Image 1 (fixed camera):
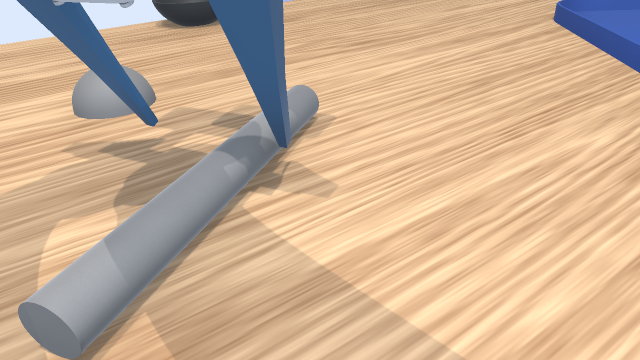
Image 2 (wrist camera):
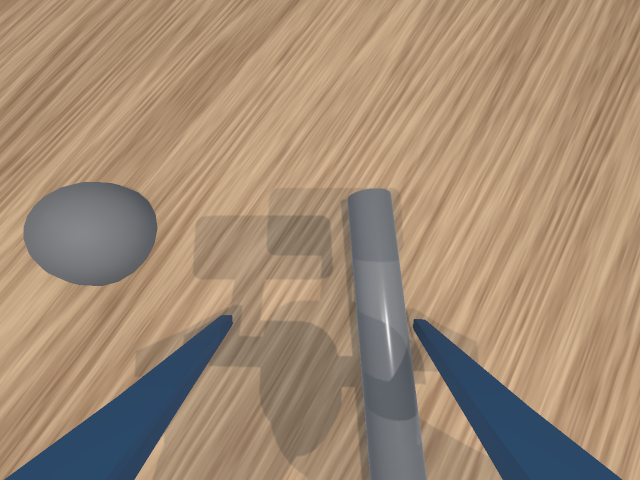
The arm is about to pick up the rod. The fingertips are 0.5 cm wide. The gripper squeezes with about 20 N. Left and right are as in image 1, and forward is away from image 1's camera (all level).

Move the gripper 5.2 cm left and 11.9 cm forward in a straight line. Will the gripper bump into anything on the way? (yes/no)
yes
